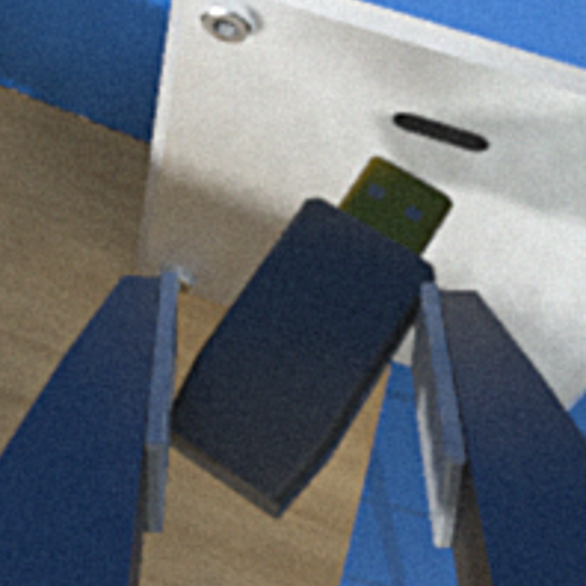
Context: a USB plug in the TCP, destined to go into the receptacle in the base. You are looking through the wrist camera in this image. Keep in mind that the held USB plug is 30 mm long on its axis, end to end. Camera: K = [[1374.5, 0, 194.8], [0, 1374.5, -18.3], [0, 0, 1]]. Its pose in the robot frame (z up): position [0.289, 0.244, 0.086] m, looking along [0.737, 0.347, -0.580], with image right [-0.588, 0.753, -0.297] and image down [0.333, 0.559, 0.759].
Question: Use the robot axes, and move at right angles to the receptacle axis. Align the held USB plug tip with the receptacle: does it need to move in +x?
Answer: no
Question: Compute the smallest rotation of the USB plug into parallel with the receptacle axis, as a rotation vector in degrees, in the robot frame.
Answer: [-12, -13, 0]
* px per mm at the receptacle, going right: 11.5
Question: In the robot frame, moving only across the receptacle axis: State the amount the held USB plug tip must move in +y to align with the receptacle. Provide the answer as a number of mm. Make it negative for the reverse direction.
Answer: +1
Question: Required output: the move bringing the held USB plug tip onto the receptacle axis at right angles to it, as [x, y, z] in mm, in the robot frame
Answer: [-0.7, 1.1, 0.0]
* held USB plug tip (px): x=412, y=180
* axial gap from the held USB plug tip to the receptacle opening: 6 mm
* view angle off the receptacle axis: 57 deg
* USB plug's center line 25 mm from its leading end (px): x=254, y=419
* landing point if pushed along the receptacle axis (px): x=425, y=127
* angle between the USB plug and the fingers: 42 deg
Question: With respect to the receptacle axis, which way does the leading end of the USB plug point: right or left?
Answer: right
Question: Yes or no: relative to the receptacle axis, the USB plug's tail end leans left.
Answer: yes
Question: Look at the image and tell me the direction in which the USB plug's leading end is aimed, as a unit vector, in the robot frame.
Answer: [-0.23, 0.20, -0.95]
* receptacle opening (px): x=440, y=132
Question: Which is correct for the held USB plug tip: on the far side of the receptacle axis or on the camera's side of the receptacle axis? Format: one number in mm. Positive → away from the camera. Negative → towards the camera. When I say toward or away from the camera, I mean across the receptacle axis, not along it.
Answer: 0
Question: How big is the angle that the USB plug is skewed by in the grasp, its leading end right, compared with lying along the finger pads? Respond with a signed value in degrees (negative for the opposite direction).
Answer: +32
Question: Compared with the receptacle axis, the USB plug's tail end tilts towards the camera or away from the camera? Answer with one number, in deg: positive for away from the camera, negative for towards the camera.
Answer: +3
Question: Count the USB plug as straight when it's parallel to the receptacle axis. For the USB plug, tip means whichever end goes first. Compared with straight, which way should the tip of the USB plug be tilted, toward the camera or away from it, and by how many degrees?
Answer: Away from the camera, 3°
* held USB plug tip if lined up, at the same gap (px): x=428, y=184
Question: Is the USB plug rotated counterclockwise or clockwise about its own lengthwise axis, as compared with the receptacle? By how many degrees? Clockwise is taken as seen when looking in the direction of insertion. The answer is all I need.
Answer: counterclockwise, 6 deg
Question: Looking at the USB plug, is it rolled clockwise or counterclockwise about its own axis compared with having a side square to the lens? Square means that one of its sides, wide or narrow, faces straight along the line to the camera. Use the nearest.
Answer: counterclockwise
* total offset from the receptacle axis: 1 mm
